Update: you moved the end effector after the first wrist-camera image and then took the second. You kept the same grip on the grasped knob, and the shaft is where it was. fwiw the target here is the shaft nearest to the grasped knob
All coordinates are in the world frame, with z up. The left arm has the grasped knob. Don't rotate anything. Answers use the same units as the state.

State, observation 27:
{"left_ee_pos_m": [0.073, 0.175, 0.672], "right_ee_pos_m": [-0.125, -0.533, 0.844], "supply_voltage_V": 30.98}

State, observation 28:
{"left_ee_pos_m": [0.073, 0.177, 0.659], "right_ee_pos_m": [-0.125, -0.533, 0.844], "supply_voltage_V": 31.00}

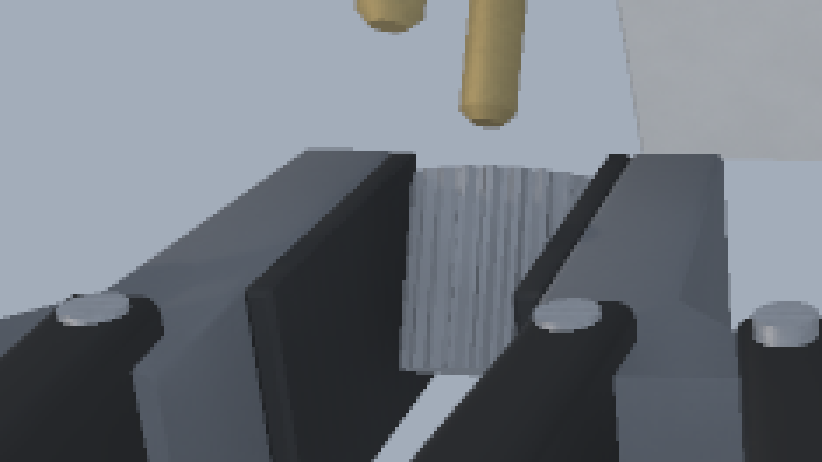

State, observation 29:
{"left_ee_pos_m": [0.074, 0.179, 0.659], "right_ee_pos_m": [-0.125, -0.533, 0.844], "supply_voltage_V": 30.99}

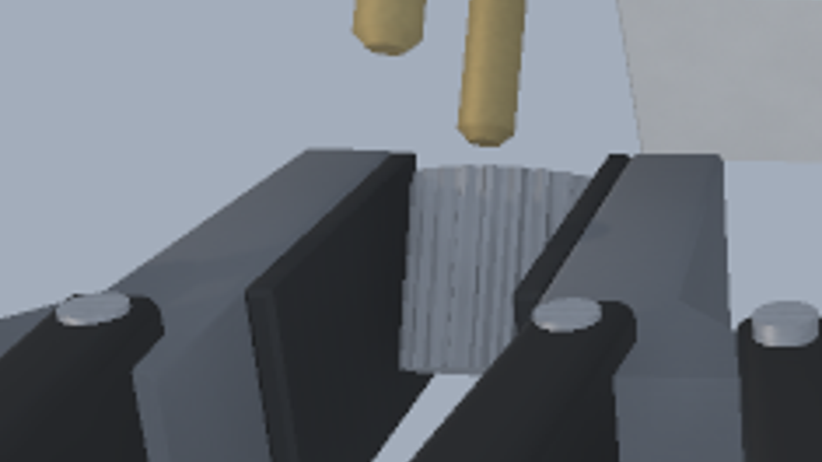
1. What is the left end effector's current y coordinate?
0.179 m
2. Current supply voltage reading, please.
30.99 V
